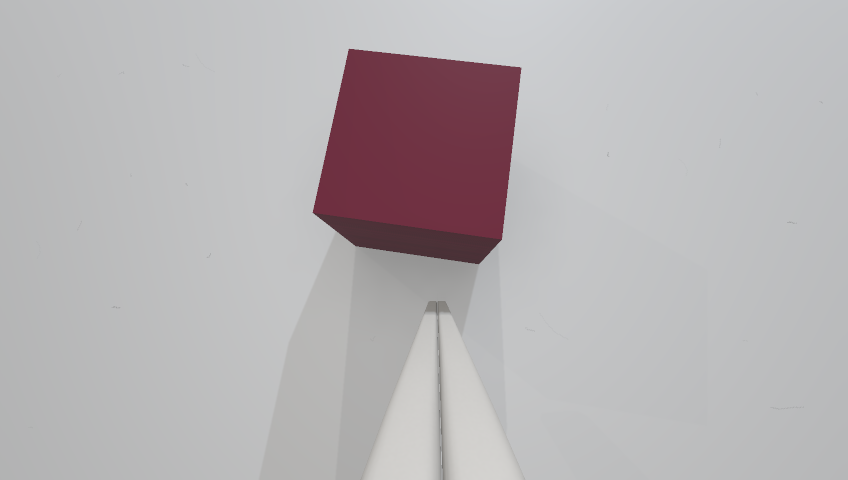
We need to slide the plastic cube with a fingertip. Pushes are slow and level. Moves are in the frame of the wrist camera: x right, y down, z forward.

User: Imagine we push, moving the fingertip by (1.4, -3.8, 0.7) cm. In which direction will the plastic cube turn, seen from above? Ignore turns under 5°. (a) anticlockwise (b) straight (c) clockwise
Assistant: a

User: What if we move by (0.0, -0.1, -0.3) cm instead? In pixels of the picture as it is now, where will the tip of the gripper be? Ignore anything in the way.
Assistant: (437, 315)

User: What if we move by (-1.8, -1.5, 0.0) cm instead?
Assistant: (382, 268)

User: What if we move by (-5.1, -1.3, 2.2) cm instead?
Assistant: (301, 270)

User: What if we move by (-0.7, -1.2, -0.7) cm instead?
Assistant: (415, 280)

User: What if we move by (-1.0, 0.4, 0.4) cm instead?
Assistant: (405, 324)
